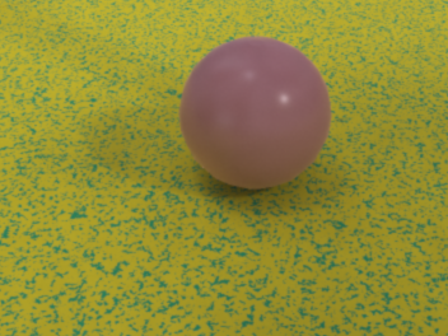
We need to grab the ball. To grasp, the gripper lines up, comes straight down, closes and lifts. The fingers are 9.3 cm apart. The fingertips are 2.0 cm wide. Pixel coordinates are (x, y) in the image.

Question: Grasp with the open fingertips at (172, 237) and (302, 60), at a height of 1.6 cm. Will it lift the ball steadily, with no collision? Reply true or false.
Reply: true
